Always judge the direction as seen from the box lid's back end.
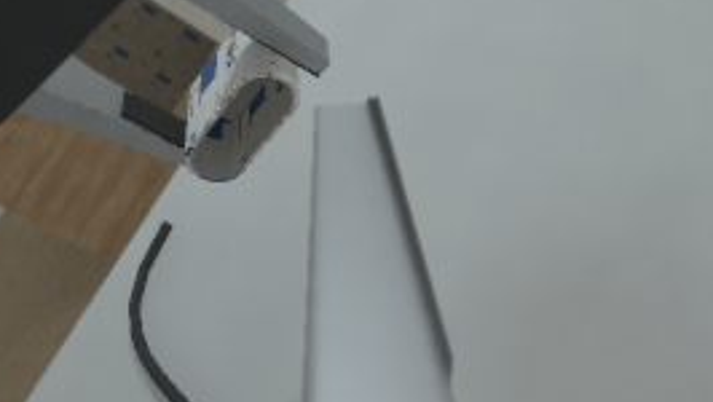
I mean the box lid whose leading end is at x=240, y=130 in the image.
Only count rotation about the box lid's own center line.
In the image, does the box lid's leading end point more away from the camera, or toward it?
Toward
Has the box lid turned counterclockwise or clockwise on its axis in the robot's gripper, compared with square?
Clockwise
